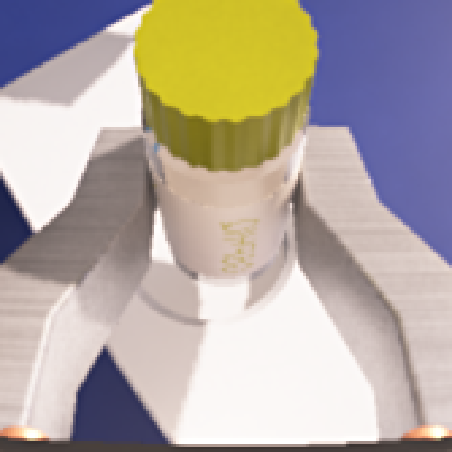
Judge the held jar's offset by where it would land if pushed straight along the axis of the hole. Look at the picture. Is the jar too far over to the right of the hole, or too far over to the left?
right
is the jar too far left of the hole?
no
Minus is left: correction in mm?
-3 mm
